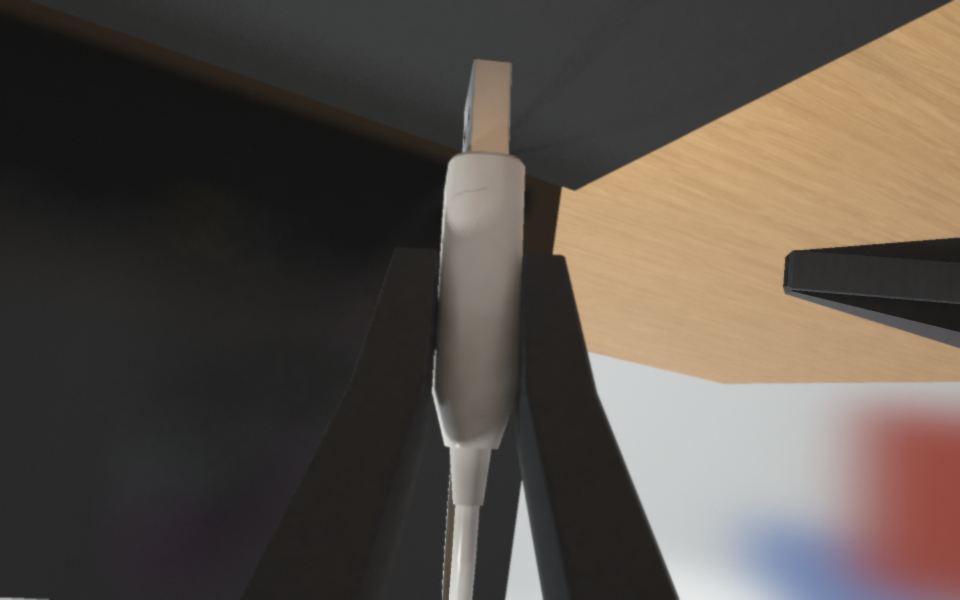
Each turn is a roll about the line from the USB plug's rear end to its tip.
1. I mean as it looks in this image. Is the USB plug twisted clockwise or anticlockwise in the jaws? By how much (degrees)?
Clockwise, 6 deg

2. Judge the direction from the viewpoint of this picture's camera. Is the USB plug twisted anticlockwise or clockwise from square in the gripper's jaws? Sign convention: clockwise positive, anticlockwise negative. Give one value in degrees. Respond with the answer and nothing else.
+6

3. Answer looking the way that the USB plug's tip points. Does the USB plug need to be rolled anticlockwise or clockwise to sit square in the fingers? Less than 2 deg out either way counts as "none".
Anticlockwise

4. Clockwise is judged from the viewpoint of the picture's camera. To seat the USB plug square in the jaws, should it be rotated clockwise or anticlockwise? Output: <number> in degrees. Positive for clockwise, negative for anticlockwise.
-6
